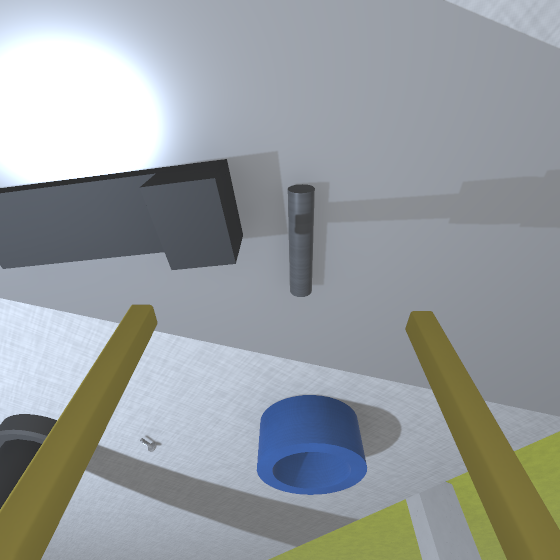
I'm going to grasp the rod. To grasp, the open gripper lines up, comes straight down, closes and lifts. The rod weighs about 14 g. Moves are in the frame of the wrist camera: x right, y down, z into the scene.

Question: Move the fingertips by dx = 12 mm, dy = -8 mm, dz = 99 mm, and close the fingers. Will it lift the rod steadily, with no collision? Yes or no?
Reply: Yes

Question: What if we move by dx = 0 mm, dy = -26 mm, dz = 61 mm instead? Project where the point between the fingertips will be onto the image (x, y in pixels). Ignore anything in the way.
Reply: (280, 261)

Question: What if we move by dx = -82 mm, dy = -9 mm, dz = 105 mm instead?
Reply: (171, 288)

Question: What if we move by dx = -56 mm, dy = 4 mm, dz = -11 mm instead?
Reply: (133, 329)

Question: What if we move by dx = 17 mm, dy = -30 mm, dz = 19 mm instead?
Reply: (317, 248)

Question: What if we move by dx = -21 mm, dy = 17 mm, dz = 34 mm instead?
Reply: (239, 341)

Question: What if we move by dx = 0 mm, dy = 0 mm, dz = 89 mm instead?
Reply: (280, 301)

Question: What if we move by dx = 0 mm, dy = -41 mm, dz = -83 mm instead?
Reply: (283, 103)

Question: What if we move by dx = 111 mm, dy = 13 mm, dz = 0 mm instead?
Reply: (551, 348)
